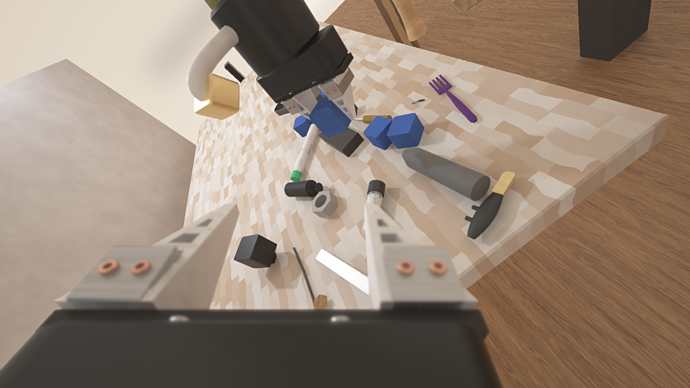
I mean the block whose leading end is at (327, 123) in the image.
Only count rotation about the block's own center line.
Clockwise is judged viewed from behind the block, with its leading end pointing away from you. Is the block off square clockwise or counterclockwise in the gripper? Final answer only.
Clockwise
